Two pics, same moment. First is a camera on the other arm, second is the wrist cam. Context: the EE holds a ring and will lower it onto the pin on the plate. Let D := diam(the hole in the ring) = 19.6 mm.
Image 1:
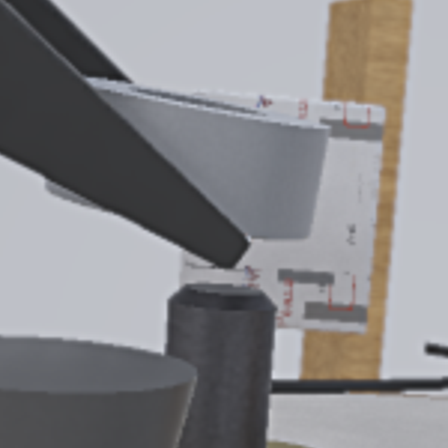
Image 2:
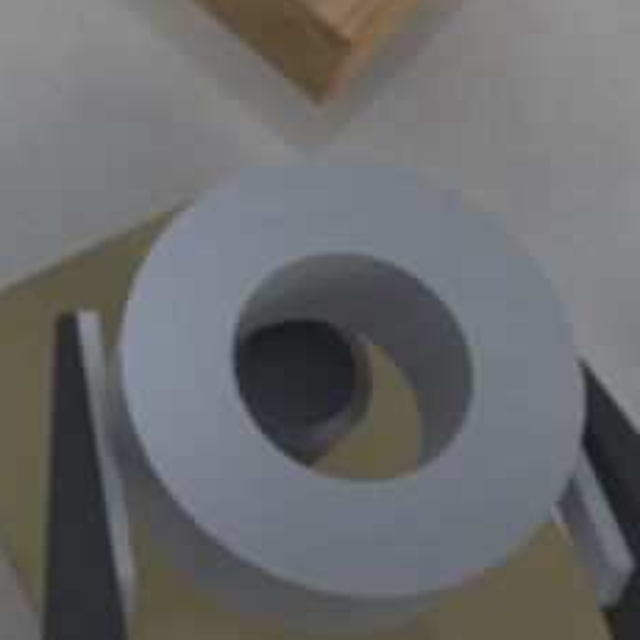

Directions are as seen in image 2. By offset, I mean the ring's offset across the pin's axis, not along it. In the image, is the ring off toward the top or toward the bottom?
Bottom
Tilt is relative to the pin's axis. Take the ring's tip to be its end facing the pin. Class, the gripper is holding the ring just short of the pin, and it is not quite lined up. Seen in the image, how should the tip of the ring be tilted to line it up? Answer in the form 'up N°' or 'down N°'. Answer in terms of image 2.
up 6°
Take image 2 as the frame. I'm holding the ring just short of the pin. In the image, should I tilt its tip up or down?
Up
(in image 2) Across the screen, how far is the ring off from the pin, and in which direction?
1.2 mm to the left
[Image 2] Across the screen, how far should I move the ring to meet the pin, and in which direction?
1.2 mm to the right
